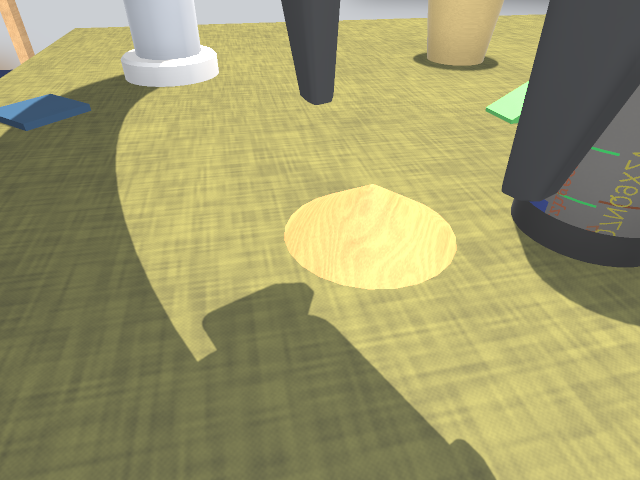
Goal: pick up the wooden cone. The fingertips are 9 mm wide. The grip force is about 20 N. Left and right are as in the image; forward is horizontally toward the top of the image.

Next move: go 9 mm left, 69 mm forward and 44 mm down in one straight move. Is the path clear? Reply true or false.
true
